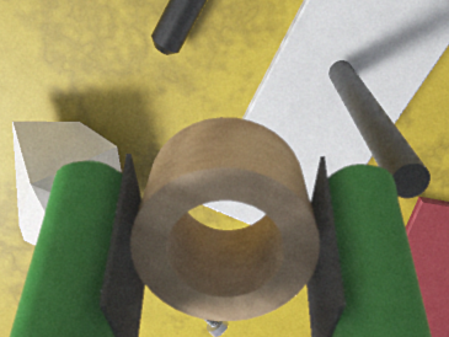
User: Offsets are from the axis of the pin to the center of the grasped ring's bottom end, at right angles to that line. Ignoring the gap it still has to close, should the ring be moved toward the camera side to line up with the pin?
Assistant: No
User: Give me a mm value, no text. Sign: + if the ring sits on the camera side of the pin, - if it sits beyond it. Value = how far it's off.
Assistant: 10
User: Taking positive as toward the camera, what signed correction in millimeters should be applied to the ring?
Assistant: -10 mm
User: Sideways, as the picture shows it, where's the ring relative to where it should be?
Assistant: Too far left
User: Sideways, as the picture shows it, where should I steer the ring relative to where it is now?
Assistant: Further right
